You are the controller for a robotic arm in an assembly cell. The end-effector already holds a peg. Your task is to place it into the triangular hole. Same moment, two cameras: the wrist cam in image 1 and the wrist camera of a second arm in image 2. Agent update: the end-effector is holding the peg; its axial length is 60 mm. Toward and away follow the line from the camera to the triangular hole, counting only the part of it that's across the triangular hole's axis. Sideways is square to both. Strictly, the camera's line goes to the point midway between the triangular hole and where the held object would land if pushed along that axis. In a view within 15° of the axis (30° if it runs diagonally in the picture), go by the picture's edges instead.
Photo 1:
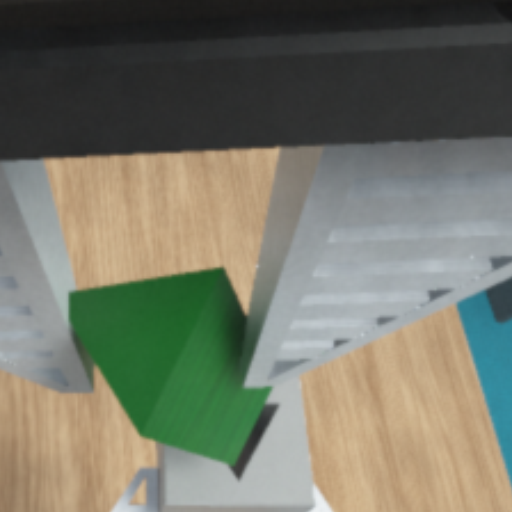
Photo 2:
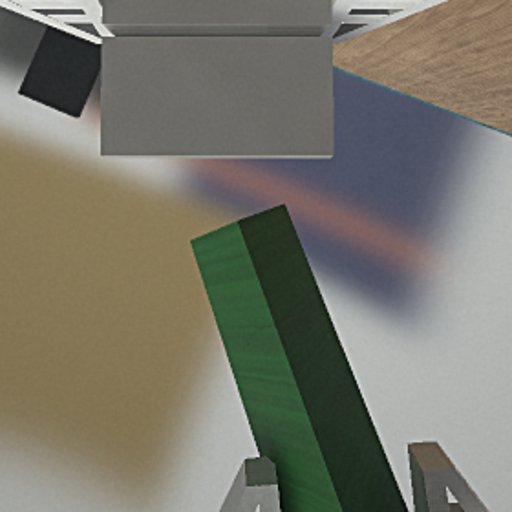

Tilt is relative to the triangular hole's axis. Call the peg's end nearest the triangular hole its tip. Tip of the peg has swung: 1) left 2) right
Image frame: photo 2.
1
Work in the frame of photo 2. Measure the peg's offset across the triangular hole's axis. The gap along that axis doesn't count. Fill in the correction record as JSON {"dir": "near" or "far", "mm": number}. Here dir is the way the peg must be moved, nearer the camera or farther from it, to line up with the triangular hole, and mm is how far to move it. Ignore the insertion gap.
{"dir": "far", "mm": 2.4}
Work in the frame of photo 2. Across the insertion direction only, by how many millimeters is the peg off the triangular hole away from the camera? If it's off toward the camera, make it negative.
-2.4 mm
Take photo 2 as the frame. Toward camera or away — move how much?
2.4 mm away from the camera.
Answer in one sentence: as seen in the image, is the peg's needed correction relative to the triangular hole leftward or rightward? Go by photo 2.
Its needed correction is leftward.
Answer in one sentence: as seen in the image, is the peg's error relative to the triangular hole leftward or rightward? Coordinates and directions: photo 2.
Its error is rightward.
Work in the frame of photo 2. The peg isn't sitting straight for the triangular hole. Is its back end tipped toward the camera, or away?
Toward
